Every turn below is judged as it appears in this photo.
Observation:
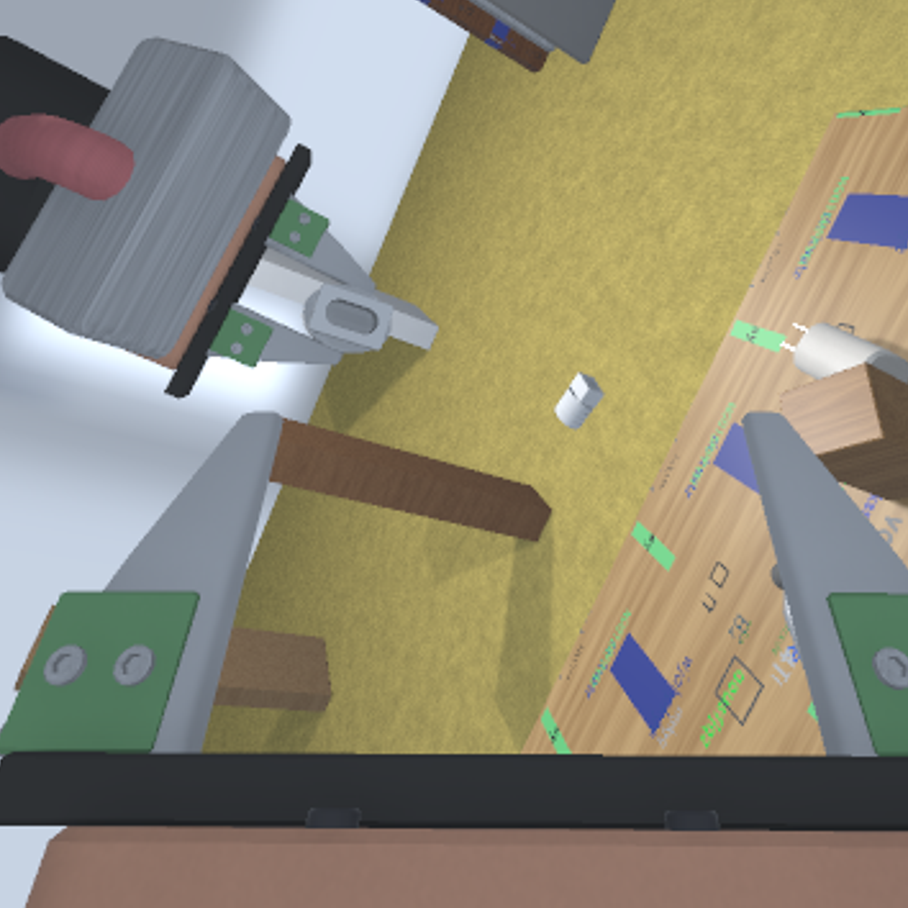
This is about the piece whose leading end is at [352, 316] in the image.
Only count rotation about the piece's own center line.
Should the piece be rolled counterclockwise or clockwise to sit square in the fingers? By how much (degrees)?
8 deg clockwise

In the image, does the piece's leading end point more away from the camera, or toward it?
Toward
